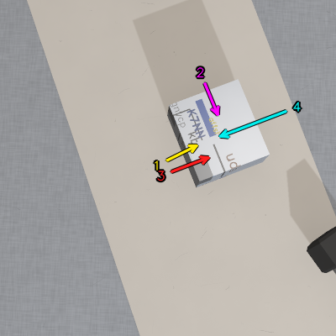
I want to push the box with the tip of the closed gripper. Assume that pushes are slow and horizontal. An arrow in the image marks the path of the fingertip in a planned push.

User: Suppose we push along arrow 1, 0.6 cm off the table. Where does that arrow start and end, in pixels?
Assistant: From (167, 160) to (196, 145)

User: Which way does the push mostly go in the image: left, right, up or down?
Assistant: right

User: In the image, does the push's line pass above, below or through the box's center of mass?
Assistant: Through it

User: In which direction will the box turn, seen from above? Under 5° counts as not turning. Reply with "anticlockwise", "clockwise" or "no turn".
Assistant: no turn
